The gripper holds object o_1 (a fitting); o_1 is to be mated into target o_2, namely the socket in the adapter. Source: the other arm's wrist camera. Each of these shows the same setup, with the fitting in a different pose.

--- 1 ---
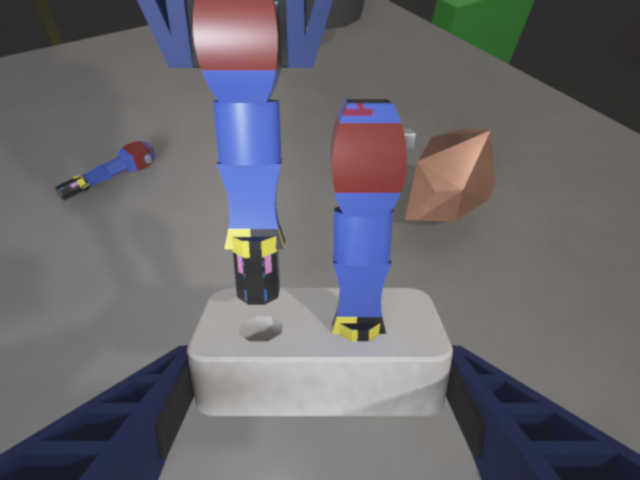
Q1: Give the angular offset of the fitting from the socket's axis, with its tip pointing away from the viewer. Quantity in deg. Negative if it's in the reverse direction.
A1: 0

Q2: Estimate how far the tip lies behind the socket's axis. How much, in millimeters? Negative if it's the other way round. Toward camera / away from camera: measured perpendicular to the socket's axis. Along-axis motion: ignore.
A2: 0.0
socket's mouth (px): (261, 328)
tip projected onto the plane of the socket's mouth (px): (261, 328)
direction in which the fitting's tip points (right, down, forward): [0.00, 0.91, 0.41]

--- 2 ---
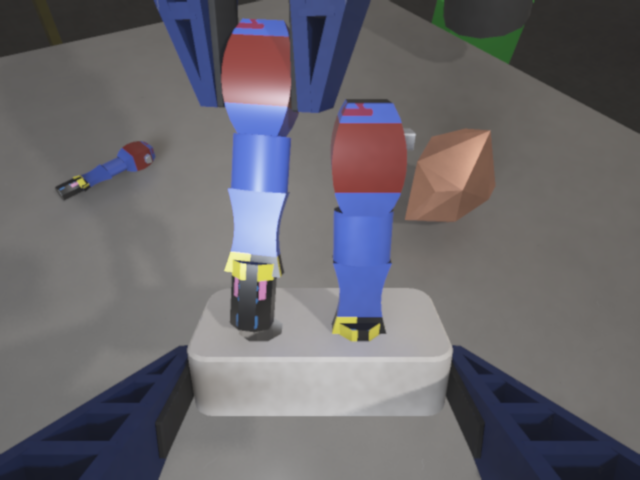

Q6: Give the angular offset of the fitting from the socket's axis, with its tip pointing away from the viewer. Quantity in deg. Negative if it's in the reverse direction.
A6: -12

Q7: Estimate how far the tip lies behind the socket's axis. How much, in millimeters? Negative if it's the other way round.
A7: -1.8
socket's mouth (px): (261, 328)
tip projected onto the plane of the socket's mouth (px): (252, 333)
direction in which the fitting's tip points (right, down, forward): [-0.08, 0.98, 0.19]

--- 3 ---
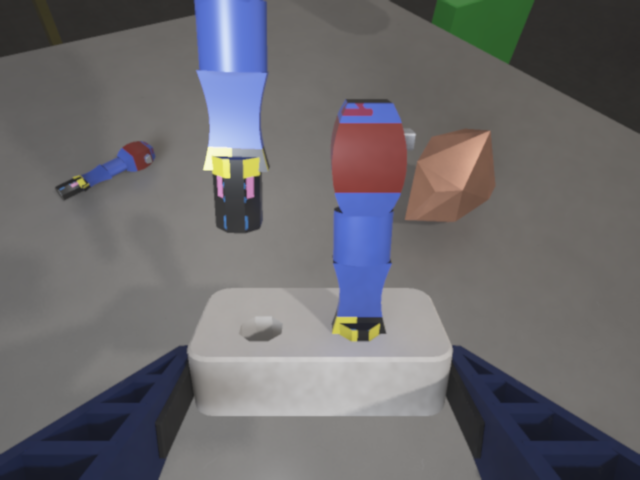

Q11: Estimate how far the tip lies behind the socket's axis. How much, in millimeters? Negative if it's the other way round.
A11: +1.1
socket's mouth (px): (261, 328)
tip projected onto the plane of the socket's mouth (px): (248, 327)
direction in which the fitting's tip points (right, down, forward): [-0.04, 0.91, 0.40]
